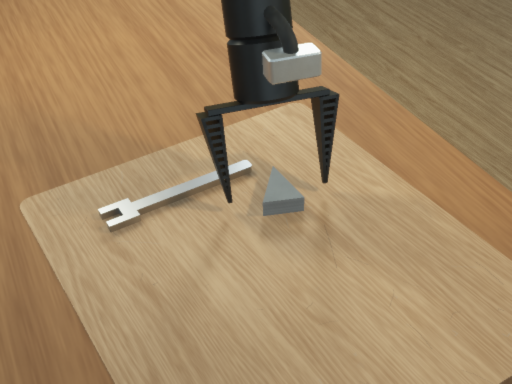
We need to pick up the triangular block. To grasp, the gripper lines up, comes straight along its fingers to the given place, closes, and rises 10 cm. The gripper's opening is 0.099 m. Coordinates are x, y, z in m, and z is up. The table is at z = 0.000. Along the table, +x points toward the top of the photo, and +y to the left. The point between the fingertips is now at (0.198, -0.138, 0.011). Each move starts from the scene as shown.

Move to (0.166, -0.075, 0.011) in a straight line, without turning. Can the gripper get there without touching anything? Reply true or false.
false

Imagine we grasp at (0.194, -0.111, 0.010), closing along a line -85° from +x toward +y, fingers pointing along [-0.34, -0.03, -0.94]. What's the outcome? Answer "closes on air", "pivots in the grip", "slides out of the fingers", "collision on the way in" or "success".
success

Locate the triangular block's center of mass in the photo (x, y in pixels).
(279, 194)

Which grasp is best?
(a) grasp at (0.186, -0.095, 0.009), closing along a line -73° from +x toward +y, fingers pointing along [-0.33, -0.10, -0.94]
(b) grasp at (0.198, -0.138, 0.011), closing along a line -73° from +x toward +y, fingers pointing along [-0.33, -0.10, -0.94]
(b)

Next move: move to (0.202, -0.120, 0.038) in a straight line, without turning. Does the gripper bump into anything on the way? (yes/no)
no

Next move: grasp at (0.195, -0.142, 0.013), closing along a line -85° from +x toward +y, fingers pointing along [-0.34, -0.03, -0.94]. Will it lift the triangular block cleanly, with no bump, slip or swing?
Yes.

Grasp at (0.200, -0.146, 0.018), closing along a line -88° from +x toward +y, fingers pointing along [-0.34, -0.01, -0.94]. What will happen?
It slips out of the fingers as they lift.

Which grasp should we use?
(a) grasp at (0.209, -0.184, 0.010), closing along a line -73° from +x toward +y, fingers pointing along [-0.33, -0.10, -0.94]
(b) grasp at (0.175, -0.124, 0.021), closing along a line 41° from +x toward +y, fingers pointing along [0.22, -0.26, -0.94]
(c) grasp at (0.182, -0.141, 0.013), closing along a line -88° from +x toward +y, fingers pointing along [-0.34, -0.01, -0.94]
(c)

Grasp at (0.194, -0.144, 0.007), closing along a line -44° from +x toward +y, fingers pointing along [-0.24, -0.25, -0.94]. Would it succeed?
Yes

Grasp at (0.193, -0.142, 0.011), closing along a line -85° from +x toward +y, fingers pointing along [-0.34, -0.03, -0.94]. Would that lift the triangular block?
Yes.
